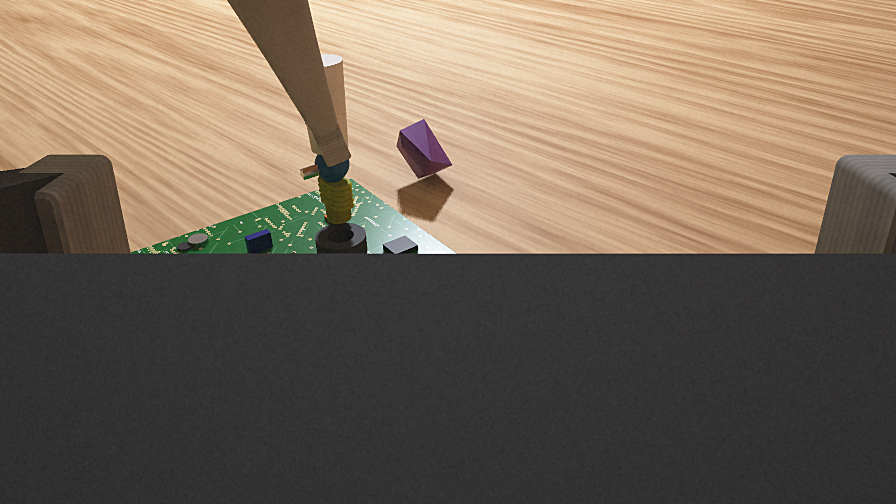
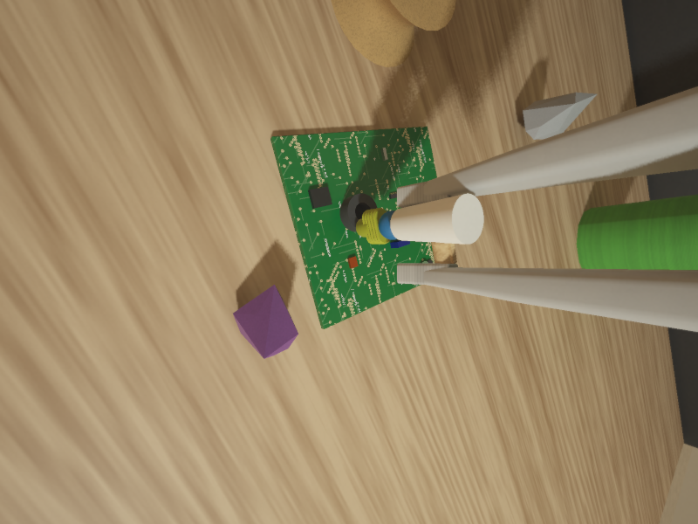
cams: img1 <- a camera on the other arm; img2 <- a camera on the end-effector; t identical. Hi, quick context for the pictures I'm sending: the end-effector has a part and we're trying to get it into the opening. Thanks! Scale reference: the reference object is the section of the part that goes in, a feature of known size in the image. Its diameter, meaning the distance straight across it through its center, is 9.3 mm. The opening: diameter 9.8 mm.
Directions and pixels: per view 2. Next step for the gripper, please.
Swing the part's rear end 3° up in the image, pivoting on its tip. Shift the part 8 mm up in the image and 4 mm away from the camera. Then slide it straight in.
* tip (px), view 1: (339, 218)
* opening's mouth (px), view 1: (340, 235)
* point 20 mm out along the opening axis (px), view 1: (334, 187)
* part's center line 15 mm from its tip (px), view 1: (334, 182)
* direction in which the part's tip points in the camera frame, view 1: [0.04, 0.86, 0.51]
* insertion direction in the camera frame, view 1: [0.02, 0.84, 0.55]
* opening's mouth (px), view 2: (363, 212)
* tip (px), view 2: (363, 227)
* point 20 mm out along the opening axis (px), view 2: (388, 205)
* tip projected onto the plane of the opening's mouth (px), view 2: (360, 228)
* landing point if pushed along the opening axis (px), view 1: (340, 223)
